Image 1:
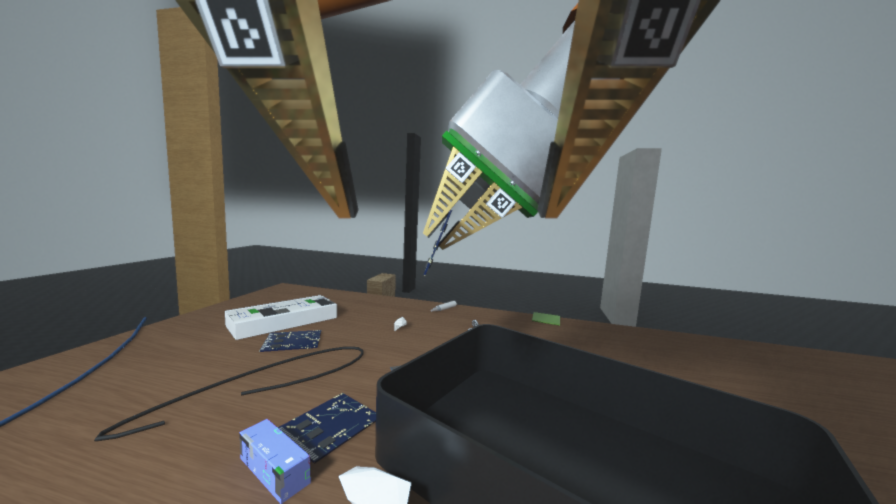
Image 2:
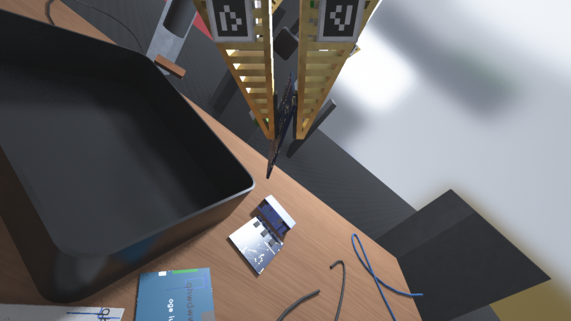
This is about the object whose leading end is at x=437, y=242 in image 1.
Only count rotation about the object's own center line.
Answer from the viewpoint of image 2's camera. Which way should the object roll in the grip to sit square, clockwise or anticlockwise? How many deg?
18 degrees anticlockwise
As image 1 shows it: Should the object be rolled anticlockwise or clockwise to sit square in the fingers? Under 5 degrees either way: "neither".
clockwise
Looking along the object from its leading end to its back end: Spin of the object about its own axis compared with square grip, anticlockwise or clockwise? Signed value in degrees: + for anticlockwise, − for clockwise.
18
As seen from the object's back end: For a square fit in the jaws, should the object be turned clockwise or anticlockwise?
anticlockwise
